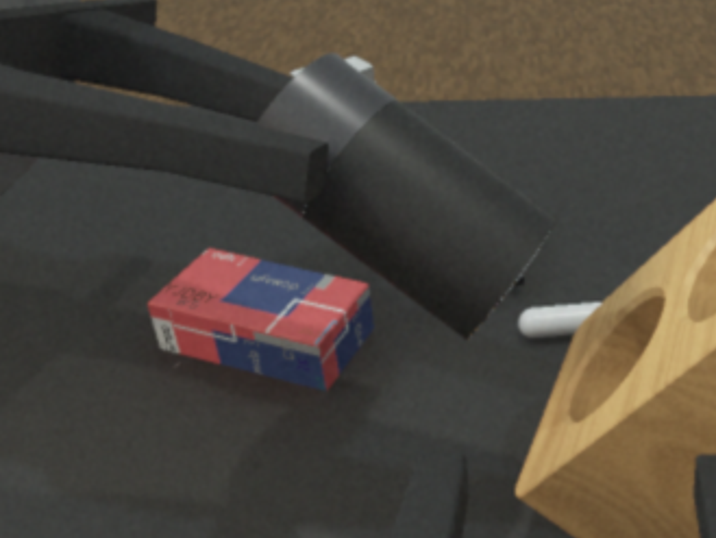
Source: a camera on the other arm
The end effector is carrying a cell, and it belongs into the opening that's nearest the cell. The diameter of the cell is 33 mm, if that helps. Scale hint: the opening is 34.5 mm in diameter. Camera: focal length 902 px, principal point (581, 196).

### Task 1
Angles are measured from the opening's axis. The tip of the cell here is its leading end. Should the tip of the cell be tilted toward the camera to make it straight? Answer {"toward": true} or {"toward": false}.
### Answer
{"toward": false}

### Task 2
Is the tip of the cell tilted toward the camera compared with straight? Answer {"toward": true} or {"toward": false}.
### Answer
{"toward": true}

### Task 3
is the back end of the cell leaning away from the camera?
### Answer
yes
